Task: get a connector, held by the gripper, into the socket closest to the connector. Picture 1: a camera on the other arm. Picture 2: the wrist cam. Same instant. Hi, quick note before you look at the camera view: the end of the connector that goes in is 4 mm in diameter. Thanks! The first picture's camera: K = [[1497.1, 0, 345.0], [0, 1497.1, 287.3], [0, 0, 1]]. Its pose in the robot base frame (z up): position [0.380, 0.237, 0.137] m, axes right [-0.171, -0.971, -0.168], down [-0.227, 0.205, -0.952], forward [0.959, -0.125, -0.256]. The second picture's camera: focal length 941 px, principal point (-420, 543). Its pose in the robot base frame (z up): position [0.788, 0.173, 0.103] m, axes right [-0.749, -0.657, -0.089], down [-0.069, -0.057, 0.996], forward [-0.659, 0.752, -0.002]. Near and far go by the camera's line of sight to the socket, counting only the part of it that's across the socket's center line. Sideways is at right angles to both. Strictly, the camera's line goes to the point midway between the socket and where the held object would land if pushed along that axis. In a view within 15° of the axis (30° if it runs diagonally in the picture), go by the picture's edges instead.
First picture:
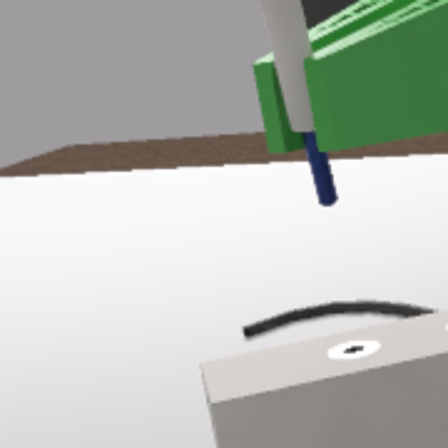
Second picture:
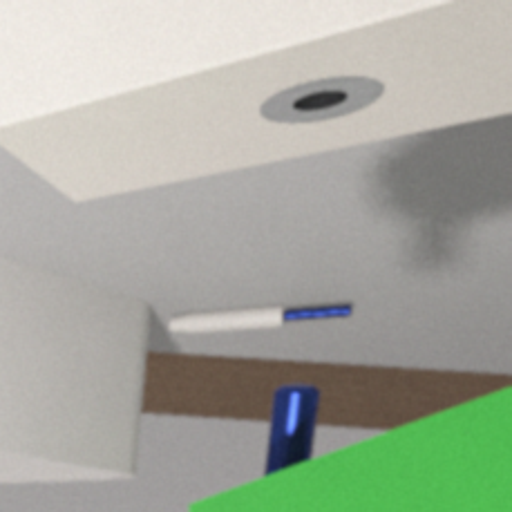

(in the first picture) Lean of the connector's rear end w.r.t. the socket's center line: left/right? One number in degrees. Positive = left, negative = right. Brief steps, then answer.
Tip at (329, 203)
30 mm back along its center line: (295, 65)
If it were straight, that would be at (302, 51)
The difference has a component of 9.0 px left
At about 5.32 px/mm, that's 9.0 / 5.32 = 1.7 mm
Its rear end leans asin(1.7 / 30) = 3° that way, so its tip points right
Final answer: 3

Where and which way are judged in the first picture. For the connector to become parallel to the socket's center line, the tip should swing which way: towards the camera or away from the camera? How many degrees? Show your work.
If it were straight, the connector would be seen about 78° from end-on
It's seen about 60° from end-on
Its rear end leans 78 - 60 = 18° towards the camera, so its tip points away from the camera
Final answer: towards, 18°

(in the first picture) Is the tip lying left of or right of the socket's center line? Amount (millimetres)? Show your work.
Tip at (329, 203), socket at (353, 349)
Gap along the axis ≈ 30.6 mm
Pushed straight in, it lands at (355, 349)
Its miss has a component of 1.2 px right
Scale that way ≈ 4.97 px/mm
Offset = 1.2 / 4.97 = 0.2 mm
Final answer: right, 0.2 mm
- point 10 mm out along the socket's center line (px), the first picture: (345, 302)
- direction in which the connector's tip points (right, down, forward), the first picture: [0.20, 0.82, 0.54]
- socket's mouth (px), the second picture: (319, 100)
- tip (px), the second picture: (297, 385)
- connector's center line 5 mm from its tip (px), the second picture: (291, 432)
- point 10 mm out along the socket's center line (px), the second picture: (311, 193)
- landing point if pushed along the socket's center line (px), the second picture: (322, 100)

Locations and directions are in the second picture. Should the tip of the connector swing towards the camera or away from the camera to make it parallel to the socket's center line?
away

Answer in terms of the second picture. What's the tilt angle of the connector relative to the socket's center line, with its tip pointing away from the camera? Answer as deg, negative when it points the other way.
-18
